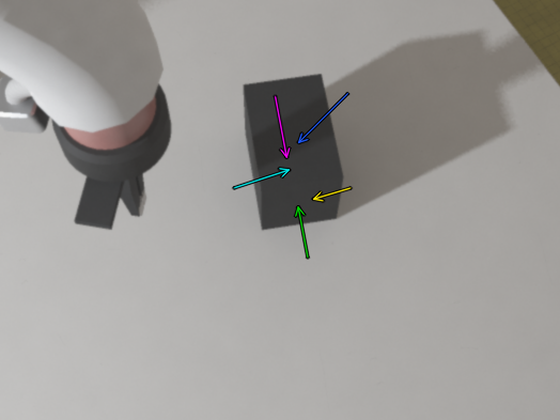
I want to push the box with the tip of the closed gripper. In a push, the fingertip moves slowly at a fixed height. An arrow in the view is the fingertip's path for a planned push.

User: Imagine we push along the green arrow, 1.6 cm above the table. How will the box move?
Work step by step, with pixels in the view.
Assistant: The push goes from (307, 257) to (298, 207).
In the view, it goes mostly up.
The center of mass is at (290, 153). Projected to the push's height, it's at (290, 167).
The push's line passes through the center of mass.
Pushing up, through the center of mass, slides it with almost no turn.
Answer: It slides along with almost no turn.
